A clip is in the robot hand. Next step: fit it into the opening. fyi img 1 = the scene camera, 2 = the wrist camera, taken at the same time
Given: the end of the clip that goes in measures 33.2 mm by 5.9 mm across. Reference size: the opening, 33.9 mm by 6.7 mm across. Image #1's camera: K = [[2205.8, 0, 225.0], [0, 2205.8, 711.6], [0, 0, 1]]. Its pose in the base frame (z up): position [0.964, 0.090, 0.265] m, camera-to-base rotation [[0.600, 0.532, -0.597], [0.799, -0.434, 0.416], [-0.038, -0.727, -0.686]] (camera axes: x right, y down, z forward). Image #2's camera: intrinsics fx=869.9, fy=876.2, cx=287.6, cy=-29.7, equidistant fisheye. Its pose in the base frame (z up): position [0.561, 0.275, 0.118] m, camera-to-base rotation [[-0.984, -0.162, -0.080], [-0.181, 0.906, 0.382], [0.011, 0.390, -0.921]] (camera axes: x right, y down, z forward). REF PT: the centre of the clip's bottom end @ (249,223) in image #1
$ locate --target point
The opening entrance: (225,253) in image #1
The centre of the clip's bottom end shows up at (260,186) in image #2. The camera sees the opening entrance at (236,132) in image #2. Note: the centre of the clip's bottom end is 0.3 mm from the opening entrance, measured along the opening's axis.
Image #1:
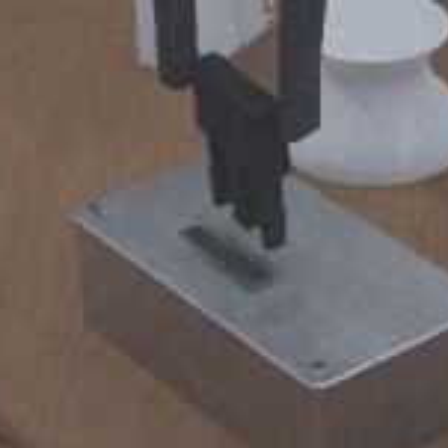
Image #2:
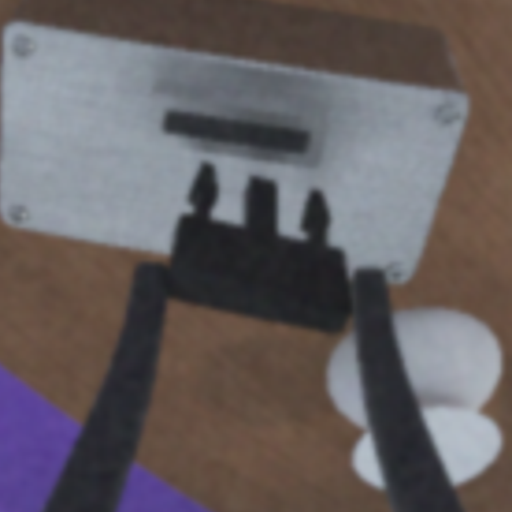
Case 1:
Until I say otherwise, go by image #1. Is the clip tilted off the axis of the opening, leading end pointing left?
no
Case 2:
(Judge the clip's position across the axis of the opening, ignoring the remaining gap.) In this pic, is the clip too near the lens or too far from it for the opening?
Too far
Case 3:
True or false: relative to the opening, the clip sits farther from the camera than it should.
True
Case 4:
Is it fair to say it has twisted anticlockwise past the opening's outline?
No
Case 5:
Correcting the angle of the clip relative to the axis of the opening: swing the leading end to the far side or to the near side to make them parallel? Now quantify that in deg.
near side, 1°
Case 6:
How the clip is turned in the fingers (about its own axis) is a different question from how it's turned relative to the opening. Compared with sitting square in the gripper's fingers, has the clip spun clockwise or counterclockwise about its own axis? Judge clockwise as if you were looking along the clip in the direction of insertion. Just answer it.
clockwise
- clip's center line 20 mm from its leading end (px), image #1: (243,157)
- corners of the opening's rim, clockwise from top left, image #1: (177,232), (197,223), (274,275), (254,285)
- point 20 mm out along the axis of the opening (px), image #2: (232,185)
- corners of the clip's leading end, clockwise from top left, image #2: (201,160), (324,191), (316,210), (195,180)
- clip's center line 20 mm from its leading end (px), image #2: (260,238)
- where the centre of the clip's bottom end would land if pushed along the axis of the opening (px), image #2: (260,185)
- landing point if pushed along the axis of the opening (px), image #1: (249,224)
